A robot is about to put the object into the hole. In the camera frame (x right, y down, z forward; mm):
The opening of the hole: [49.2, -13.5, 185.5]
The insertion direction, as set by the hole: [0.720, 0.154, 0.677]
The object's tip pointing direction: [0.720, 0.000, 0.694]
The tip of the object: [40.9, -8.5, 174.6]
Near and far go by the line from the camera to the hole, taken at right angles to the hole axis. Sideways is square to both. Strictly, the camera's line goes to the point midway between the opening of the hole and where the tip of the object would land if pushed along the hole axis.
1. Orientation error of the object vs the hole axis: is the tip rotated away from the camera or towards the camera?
away
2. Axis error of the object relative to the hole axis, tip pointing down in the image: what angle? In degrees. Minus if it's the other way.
-8
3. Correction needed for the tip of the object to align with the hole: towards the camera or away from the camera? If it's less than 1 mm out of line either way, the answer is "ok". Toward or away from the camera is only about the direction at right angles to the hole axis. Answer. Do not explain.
away
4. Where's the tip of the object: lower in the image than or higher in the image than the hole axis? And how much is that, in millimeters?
lower, 5.9 mm
